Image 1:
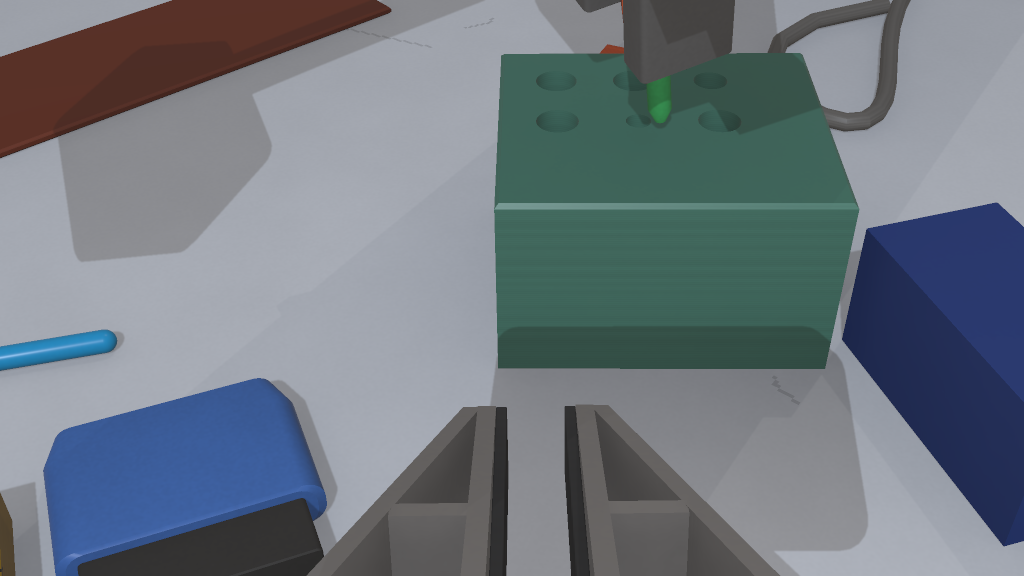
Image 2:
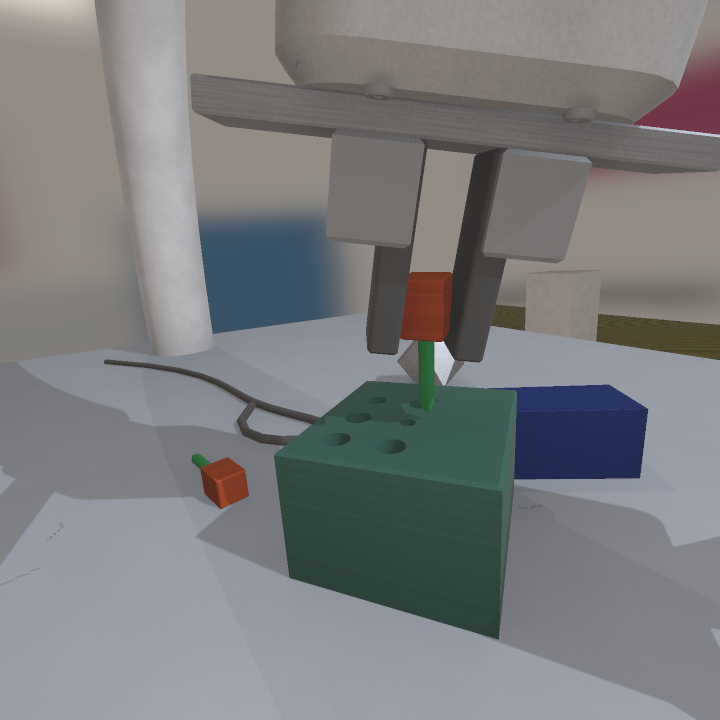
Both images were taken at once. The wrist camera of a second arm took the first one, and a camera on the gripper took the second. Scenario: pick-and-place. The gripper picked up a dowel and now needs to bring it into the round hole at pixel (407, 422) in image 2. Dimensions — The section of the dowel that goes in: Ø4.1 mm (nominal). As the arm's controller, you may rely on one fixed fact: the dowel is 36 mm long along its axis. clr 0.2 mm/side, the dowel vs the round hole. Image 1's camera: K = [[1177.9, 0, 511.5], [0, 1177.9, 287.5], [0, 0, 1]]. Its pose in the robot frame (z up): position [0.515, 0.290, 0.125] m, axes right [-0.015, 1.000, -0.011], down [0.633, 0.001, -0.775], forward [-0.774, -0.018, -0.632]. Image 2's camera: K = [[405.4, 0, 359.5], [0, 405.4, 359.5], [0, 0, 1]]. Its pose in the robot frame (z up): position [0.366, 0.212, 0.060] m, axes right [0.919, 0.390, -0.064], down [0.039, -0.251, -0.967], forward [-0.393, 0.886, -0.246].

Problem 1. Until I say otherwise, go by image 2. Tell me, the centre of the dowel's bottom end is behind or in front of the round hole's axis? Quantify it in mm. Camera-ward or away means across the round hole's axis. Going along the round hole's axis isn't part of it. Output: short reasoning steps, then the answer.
Image 2: tip at (426, 409), round hole at (407, 422)
Image 1: tip at (660, 119), round hole at (638, 121)
Let g be the gap along the axis, d the offset away from image 2's camera, and s the offset to the right in image 2
s ≈ 5.2 mm
In image 2 it looks 3.4 mm out along the axis: 0.92 g + 0.4 d - 0.01 s = 3.4
In image 1 it looks 3.7 mm across the axis (right is positive): 0.93 d + 0.37 s = 3.7
Solving: g = 2.9 mm, d = 1.9 mm
=> behind, 1.9 mm
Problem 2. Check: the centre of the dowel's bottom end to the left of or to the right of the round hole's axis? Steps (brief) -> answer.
Tip at (426, 409), round hole at (407, 422)
Gap along the axis ≈ 2.9 mm
Pushed straight in, it lands at (427, 419)
Its miss has a component of 19.5 px to the right
Scale that way ≈ 3.78 px/mm
Offset = 19.5 / 3.78 = 5.2 mm
=> right
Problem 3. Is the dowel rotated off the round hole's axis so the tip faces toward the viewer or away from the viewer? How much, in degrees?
away, 7°
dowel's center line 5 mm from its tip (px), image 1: (659, 95)
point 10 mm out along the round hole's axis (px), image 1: (641, 70)
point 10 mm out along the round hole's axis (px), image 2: (406, 386)
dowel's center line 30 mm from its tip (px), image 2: (426, 298)
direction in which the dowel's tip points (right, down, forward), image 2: [0.07, 0.93, 0.36]
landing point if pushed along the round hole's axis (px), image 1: (659, 134)
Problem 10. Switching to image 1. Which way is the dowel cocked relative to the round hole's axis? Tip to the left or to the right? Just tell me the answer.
right
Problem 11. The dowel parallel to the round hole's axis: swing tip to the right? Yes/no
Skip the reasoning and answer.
no
